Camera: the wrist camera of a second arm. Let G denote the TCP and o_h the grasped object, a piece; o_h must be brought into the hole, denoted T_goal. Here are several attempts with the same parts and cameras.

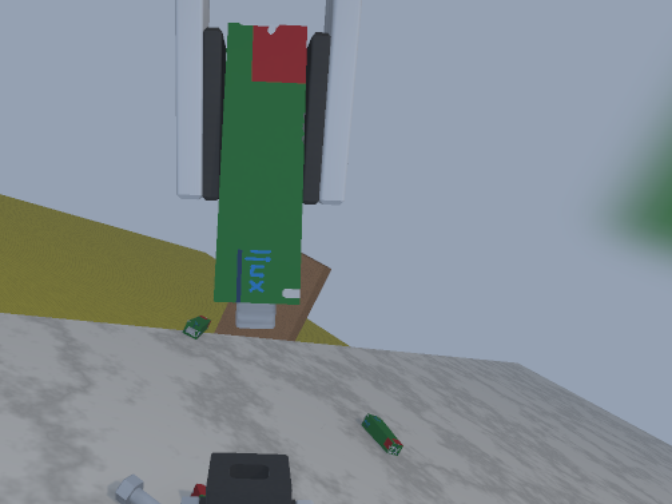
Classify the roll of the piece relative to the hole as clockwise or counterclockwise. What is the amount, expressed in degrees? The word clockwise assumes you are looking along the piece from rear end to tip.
0.0°
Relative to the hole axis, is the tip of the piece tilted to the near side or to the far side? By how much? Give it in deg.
0.0°
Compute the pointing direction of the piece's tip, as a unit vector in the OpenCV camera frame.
[-0.04, 0.96, 0.29]

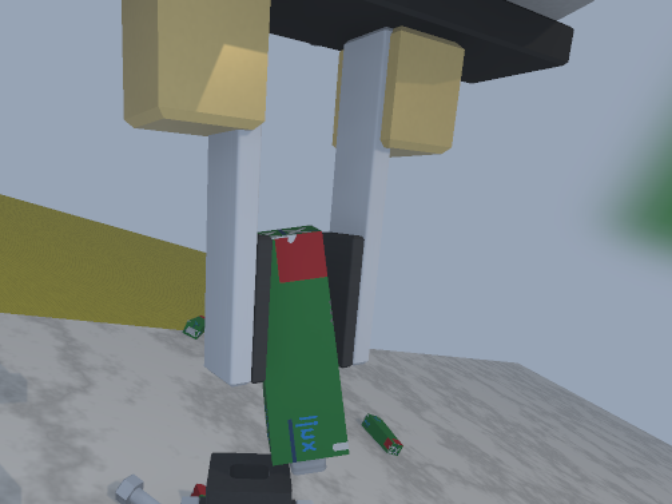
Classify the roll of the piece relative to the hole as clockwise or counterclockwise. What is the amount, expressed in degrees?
3.8° counterclockwise
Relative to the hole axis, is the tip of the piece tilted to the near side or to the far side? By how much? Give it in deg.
1.1° to the far side
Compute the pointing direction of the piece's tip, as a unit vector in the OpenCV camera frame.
[0.12, 0.95, 0.29]

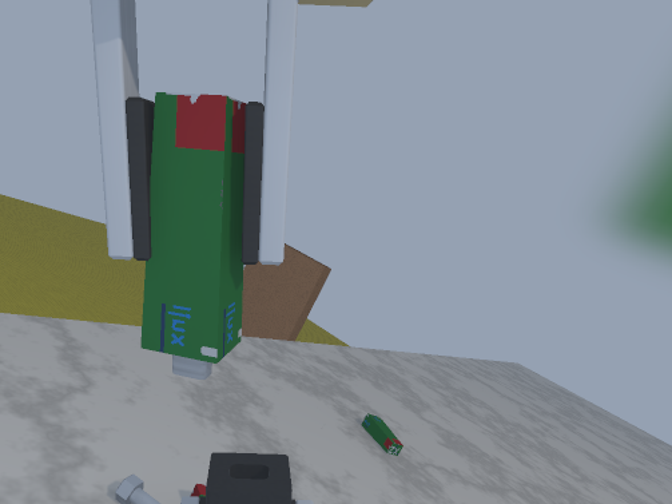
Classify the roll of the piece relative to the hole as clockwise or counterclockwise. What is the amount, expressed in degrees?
18.0° clockwise
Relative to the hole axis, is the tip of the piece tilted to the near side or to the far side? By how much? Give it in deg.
1.6° to the far side
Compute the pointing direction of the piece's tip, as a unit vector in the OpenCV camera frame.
[-0.08, 0.95, 0.31]

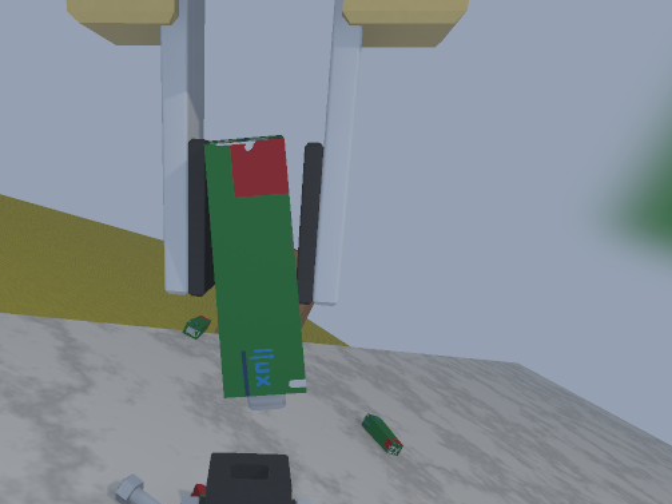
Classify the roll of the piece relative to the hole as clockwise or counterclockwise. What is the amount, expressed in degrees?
0.4° clockwise
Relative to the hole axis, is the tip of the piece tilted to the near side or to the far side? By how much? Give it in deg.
6.9° to the far side
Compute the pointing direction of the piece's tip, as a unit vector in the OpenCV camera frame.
[0.08, 0.91, 0.40]

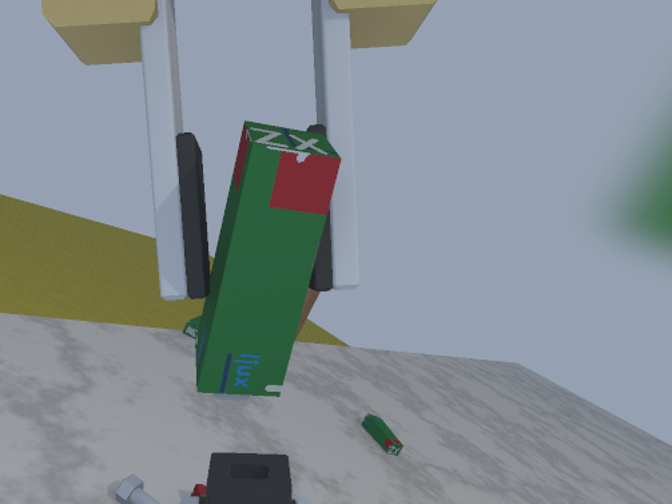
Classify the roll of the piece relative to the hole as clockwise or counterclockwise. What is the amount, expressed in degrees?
9.3° counterclockwise
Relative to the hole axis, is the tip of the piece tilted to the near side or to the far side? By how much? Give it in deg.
19.4° to the far side
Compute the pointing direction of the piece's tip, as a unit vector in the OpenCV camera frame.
[-0.20, 0.79, 0.58]

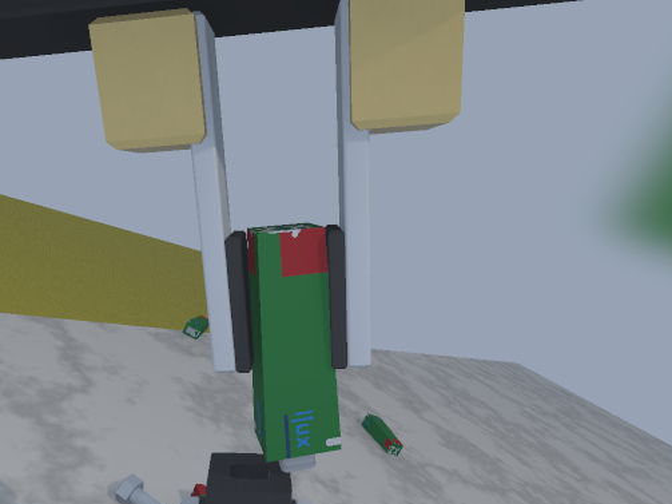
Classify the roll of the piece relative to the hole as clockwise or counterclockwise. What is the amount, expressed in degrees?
10.7° counterclockwise
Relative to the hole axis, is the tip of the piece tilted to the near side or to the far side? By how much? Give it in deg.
0.2° to the near side
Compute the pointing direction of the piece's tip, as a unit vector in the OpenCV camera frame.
[0.07, 0.96, 0.28]

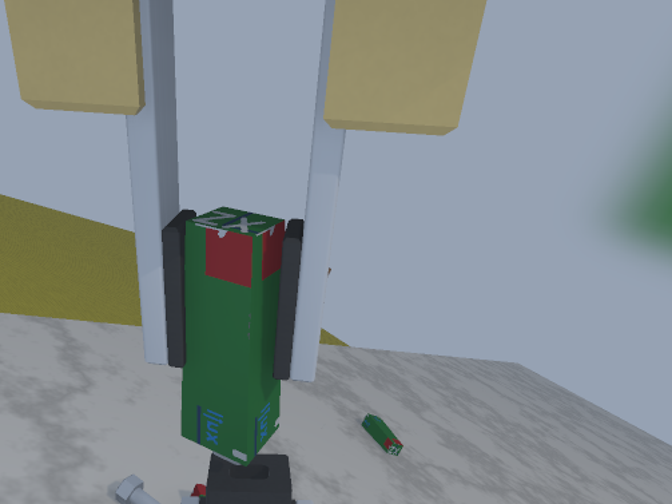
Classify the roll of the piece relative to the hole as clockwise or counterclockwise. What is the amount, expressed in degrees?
29.8° clockwise
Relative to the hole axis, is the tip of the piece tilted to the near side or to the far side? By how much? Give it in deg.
12.0° to the far side
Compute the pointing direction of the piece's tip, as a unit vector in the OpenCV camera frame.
[-0.05, 0.87, 0.48]

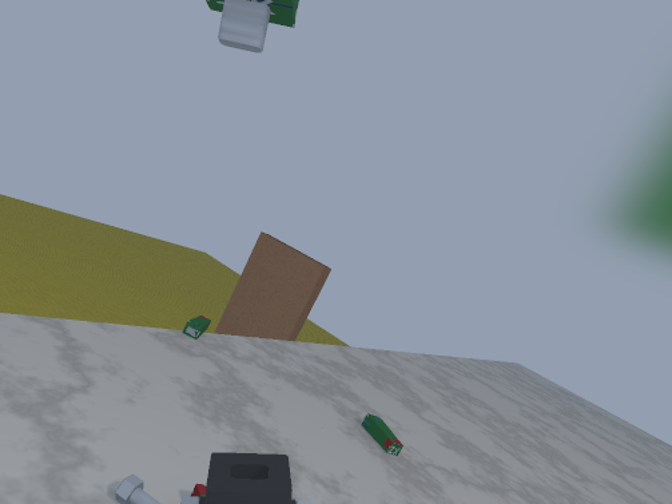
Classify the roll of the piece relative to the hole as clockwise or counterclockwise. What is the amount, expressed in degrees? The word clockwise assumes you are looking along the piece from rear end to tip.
5.9° clockwise
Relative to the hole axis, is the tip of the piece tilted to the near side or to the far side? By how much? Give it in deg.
0.7° to the near side
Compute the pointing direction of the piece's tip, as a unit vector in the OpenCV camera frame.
[-0.22, 0.94, 0.27]
